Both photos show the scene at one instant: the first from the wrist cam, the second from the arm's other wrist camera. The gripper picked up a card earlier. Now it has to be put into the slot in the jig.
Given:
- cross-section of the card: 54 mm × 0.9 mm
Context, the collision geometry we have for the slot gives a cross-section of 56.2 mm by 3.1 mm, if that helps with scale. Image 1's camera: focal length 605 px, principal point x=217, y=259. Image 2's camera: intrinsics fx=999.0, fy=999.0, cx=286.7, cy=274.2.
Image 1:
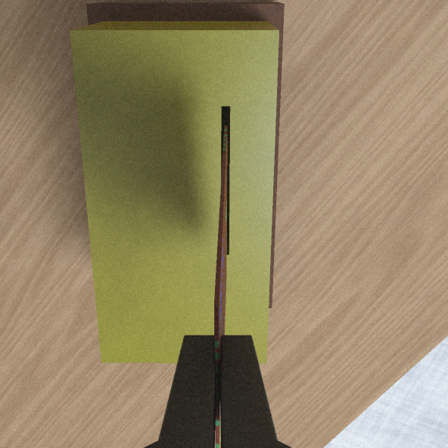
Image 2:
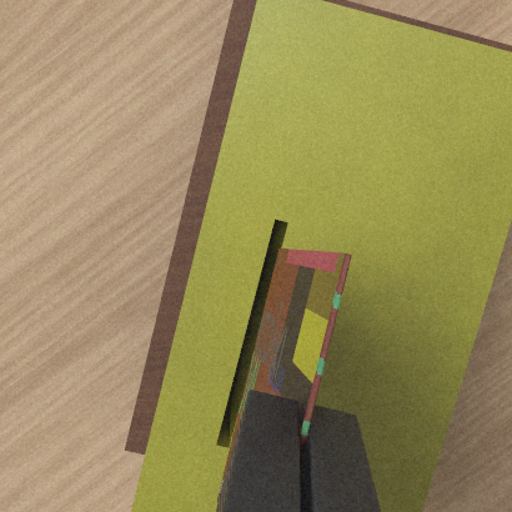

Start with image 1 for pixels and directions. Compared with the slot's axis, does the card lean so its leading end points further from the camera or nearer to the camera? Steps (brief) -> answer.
If it were straight, the card would be seen about 19° from end-on
It's seen about 29° from end-on
Its tail end leans 29 - 19 = 10° further from the camera, so its leading end points nearer to the camera
So: Nearer

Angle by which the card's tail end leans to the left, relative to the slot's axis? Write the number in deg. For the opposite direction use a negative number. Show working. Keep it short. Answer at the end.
Leading end at x=225, y=204
50 mm back along its center line: x=221, y=299
If it were straight, that would be at x=225, y=269
The difference has a component of 3.9 px to the left
At about 3.96 px/mm, that's 3.9 / 3.96 = 1.0 mm
Its tail end leans asin(1.0 / 50) = 1° that way, so its leading end points to the right
So: 1

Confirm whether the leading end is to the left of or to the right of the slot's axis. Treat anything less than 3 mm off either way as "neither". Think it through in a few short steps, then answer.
Leading end at x=225, y=204, slot at x=225, y=184
Gap along the axis ≈ 25.9 mm
Pushed straight in, it lands at x=225, y=181
Its miss has a component of 0.3 px to the right
Scale that way ≈ 2.75 px/mm
Offset = 0.3 / 2.75 = 0.1 mm
So: neither

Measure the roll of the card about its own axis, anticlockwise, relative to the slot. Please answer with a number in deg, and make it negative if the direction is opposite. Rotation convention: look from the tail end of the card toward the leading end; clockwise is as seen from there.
0

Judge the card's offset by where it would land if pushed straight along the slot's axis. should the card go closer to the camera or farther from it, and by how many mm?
farther from the camera, 1.3 mm

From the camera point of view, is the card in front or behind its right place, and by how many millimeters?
In front, 1.3 mm
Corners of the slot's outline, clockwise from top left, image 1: x=221, y=106, x=230, y=106, x=229, y=255, x=220, y=255
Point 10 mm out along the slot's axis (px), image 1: x=225, y=192
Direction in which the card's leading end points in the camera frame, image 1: [0.03, -0.56, 0.82]
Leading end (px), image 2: x=250, y=374
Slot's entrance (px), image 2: x=251, y=336
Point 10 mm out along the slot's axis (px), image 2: x=251, y=347
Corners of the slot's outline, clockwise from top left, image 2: x=275, y=219, x=288, y=222, x=228, y=448, x=216, y=445
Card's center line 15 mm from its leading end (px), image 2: x=255, y=384
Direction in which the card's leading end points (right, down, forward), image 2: [-0.10, -0.03, 0.99]
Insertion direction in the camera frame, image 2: [-0.04, -0.20, 0.98]
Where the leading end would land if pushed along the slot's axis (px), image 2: x=249, y=341
